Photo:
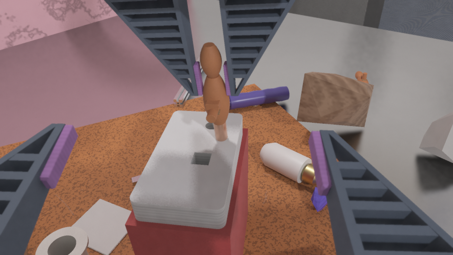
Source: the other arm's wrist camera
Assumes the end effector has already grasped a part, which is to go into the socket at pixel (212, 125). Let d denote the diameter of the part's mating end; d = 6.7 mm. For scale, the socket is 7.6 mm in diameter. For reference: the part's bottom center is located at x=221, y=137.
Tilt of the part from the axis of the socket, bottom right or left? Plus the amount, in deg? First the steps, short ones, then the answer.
Bottom at x=221, y=137
50 mm back along its center line: x=209, y=52
If it were straight, that would be at x=216, y=47
The difference has a component of 7.1 px left
At about 2.27 px/mm, that's 7.1 / 2.27 = 3.1 mm
Its top leans asin(3.1 / 50) = 4° that way, so its bottom points right
=> right, 4°

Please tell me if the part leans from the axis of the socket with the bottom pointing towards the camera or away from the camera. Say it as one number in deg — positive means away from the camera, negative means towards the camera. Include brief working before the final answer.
If it were straight, the part would be seen about 53° from end-on
It's seen about 49° from end-on
Its top leans 53 - 49 = 4° towards the camera, so its bottom points away from the camera
=> 4

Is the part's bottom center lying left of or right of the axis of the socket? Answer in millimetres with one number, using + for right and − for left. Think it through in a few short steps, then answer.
Bottom at x=221, y=137, socket at x=212, y=125
Gap along the axis ≈ 0.4 mm
Pushed straight in, it lands at x=221, y=138
Its miss has a component of 8.8 px right
Scale that way ≈ 1.82 px/mm
Offset = 8.8 / 1.82 = 4.8 mm
=> 4.8

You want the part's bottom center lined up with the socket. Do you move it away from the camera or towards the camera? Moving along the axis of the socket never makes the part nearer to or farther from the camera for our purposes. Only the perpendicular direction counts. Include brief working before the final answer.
Bottom at x=221, y=137, socket at x=212, y=125
Gap along the axis ≈ 0.4 mm
Pushed straight in, it lands at x=221, y=138
Its miss has a component of 13.2 px towards the camera
Scale that way ≈ 1.06 px/mm
Offset = 13.2 / 1.06 = 12.5 mm
=> away
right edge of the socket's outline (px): x=218, y=125
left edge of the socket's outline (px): x=205, y=126
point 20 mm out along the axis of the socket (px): x=209, y=94
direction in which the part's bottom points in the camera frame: [0.09, 0.76, 0.64]
